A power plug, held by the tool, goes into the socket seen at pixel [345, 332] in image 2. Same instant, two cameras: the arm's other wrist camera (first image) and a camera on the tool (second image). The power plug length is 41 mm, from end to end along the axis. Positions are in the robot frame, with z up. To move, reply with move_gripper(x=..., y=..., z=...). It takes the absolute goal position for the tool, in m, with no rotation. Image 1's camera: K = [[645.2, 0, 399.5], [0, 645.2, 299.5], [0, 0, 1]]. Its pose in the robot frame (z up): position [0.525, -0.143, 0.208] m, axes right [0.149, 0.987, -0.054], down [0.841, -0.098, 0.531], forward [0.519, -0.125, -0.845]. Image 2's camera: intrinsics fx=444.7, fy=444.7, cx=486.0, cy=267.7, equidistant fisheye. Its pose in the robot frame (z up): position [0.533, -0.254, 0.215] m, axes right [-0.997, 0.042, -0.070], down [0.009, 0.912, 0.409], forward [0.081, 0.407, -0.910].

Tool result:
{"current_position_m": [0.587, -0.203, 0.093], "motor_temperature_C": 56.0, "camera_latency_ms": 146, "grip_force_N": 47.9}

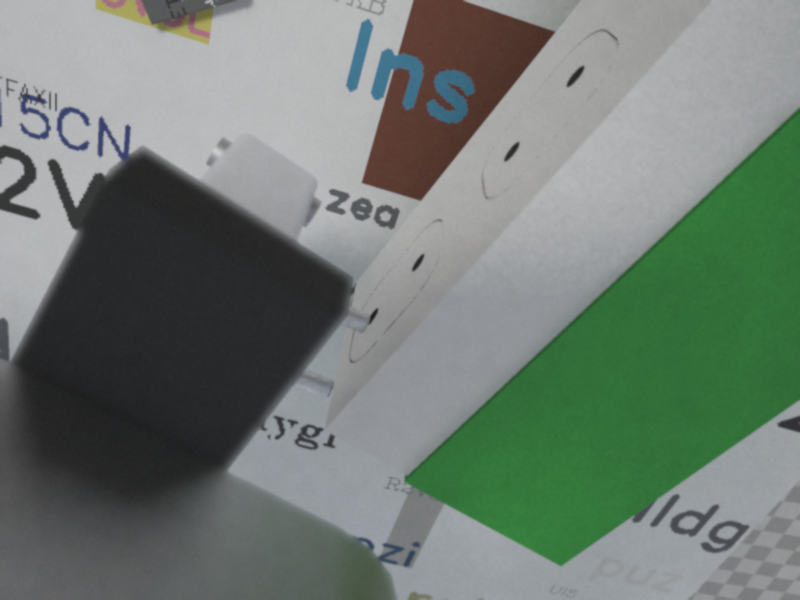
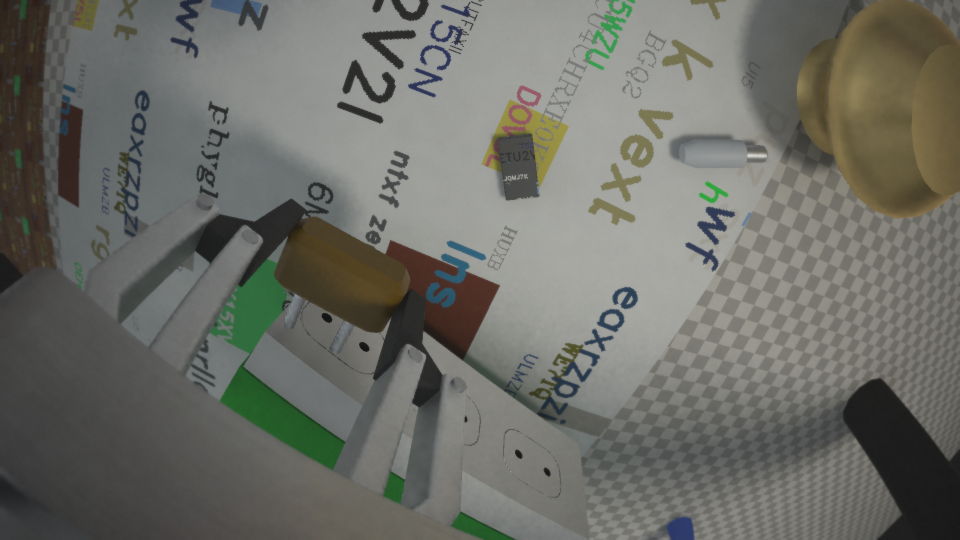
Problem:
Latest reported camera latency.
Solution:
146 ms

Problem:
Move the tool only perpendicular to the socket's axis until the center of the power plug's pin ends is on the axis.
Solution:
move_gripper(x=0.580, y=-0.196, z=0.073)
